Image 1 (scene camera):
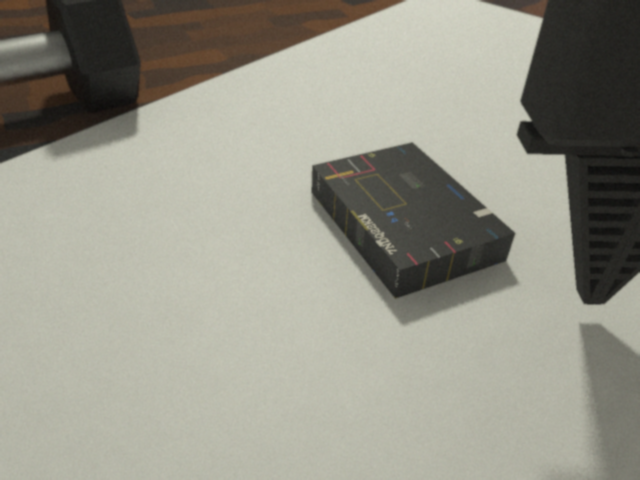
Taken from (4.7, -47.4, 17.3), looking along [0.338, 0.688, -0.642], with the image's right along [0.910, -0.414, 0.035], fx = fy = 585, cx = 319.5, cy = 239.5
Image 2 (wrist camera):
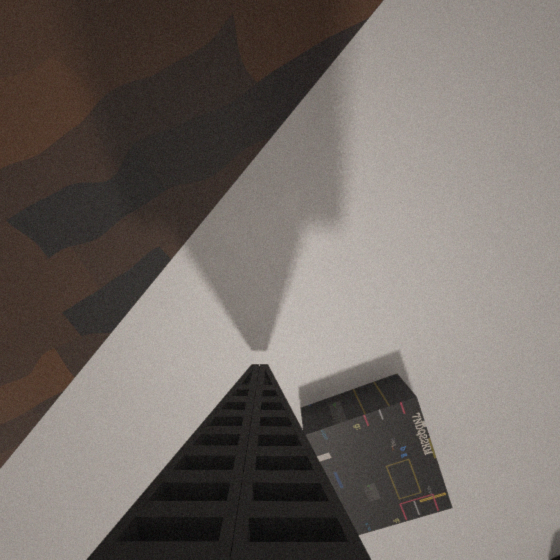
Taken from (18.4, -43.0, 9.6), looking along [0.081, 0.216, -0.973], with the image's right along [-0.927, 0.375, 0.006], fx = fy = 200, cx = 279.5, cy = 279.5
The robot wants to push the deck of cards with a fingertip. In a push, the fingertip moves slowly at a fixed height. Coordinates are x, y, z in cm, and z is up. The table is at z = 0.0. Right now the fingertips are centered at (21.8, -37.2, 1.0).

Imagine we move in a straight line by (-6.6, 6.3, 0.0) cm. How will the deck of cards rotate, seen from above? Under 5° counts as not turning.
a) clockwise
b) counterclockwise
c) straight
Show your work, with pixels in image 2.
The push goes from (259, 371) to (418, 425).
In image 2, it goes mostly right.
The center of mass is at (375, 457).
The push's line passes above the center of mass.
Pushing right, above the center of mass, turns it clockwise.
Answer: a
